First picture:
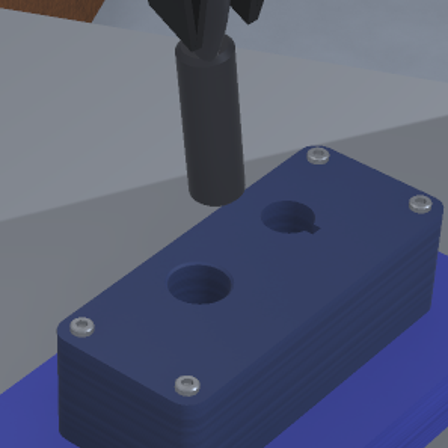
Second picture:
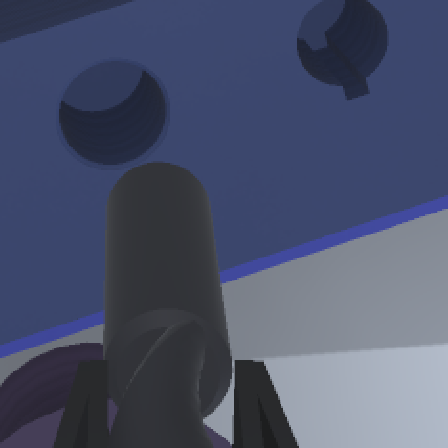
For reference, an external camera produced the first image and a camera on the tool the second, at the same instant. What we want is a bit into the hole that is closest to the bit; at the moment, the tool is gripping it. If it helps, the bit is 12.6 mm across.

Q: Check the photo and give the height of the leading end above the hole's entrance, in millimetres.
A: 26.3 mm
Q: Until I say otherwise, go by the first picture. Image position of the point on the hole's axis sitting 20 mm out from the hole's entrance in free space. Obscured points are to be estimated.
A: (202, 212)
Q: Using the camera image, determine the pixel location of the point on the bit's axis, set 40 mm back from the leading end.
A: (204, 45)
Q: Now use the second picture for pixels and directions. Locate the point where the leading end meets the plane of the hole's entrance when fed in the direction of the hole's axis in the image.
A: (128, 131)
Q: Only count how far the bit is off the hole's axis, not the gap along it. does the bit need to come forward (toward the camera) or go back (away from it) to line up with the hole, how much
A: forward, 3.1 mm
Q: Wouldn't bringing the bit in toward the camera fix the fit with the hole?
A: Yes
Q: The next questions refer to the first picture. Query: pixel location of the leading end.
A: (217, 191)
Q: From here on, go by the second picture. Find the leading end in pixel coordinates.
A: (158, 207)
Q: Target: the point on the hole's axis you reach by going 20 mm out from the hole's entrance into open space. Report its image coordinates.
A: (133, 169)
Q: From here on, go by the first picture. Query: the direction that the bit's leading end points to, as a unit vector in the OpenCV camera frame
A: [0.11, 0.67, 0.73]
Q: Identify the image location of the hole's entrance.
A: (199, 282)
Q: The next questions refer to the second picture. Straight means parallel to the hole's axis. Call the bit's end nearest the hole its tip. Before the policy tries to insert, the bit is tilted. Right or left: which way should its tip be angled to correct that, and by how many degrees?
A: Left, 7.1 degrees
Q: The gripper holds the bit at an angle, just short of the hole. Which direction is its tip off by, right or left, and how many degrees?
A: Right, 7.1 degrees
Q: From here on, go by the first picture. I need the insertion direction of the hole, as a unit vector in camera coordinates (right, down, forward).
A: [0.01, 0.73, 0.68]
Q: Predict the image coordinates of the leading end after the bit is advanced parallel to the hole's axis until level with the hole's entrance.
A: (213, 285)
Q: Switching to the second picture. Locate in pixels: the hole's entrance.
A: (113, 114)
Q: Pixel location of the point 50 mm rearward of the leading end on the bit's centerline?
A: (171, 430)
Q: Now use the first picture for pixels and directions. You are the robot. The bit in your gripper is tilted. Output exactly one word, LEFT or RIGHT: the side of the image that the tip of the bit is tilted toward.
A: RIGHT
